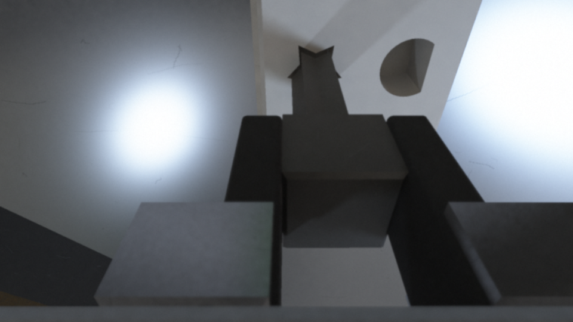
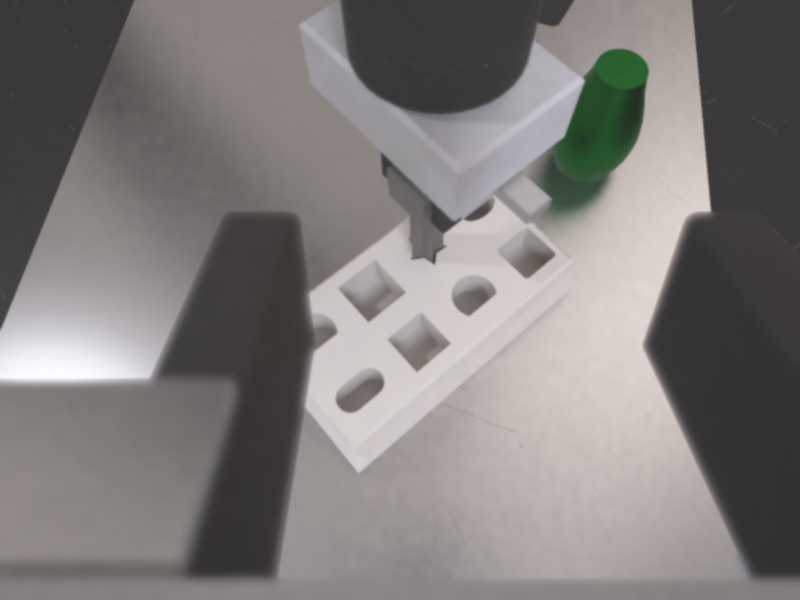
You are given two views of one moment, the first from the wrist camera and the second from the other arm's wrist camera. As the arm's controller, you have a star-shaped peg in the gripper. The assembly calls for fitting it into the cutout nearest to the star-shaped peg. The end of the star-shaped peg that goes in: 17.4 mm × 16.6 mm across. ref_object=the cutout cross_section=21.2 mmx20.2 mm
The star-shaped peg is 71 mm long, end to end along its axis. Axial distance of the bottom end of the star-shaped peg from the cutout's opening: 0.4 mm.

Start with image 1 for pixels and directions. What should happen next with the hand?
It's lined up and straight, so slide it straight in.
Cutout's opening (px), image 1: (314, 69)
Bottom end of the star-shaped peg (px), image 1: (314, 71)
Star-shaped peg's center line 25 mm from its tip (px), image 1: (319, 104)
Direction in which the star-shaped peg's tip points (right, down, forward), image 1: [0.00, -0.64, 0.77]
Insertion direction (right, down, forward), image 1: [0.00, -0.62, 0.78]
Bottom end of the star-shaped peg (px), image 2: (425, 247)
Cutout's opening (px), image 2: (426, 247)
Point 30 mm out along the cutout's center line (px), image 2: (428, 218)
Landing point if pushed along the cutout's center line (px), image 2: (425, 248)
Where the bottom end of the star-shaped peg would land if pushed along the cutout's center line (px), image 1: (314, 70)
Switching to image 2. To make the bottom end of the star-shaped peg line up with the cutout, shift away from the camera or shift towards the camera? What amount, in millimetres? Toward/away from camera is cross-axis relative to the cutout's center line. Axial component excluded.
0.3 mm away
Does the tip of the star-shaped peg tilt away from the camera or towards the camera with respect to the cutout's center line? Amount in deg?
1 degree away
